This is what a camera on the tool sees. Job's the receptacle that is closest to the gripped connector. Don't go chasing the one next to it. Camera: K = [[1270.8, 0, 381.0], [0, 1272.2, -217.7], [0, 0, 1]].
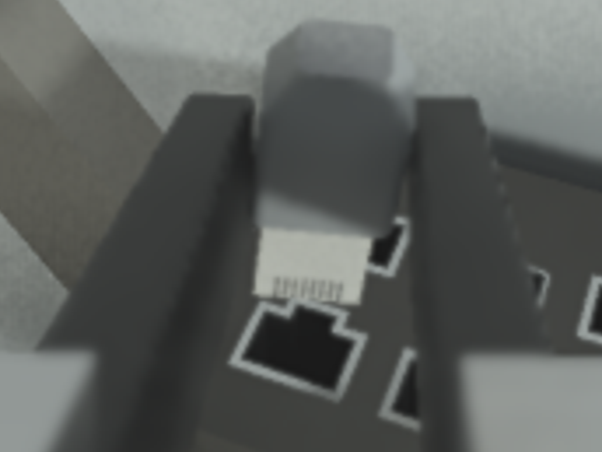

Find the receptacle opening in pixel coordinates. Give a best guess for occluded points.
(298, 349)

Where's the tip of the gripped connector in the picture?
(307, 274)

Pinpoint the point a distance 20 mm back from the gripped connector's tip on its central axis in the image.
(327, 159)

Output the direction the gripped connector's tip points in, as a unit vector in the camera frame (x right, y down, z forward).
[-0.14, 0.82, 0.56]

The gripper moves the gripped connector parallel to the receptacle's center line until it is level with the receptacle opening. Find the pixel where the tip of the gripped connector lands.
(311, 352)

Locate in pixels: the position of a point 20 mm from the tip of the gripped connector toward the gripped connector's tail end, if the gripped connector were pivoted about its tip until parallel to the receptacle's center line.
(301, 150)

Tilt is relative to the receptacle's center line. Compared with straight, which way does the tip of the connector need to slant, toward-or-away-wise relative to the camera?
Toward the camera

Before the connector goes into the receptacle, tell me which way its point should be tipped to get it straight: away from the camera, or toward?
Toward

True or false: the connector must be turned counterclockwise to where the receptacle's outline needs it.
False

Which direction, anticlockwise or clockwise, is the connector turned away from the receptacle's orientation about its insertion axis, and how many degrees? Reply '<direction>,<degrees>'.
anticlockwise,20

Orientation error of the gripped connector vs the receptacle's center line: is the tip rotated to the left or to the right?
Left
